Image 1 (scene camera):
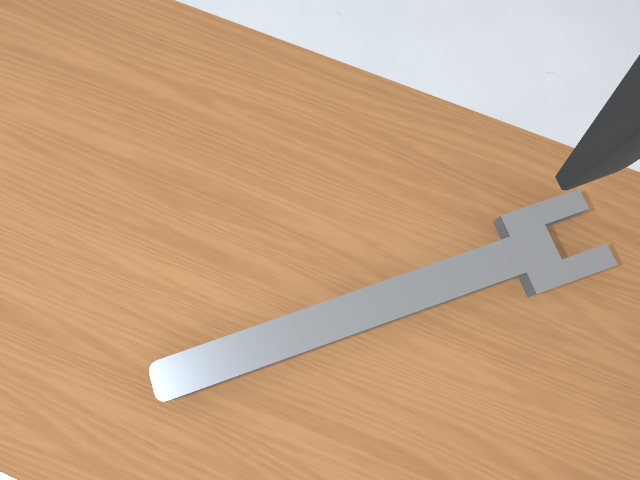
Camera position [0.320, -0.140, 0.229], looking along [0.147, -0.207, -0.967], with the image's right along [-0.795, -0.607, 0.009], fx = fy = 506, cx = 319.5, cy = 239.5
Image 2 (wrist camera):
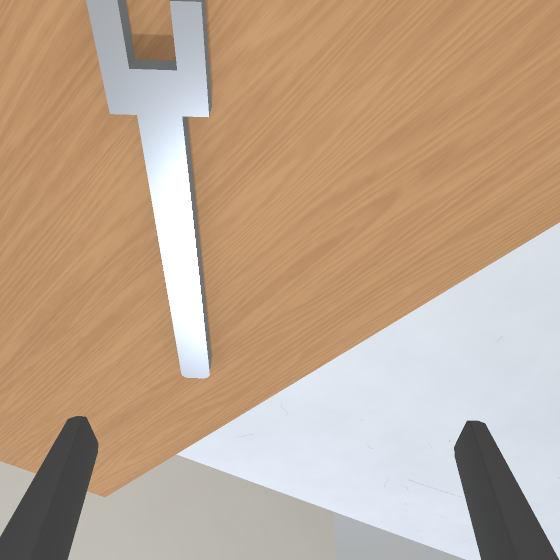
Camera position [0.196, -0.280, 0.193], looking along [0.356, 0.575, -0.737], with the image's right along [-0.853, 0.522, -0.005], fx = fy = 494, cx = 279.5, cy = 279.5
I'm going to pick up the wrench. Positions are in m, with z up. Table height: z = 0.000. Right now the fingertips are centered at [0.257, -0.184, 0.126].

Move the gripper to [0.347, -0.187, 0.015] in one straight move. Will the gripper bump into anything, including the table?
No.

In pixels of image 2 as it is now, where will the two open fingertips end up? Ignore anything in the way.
[17, 271] and [213, 273]
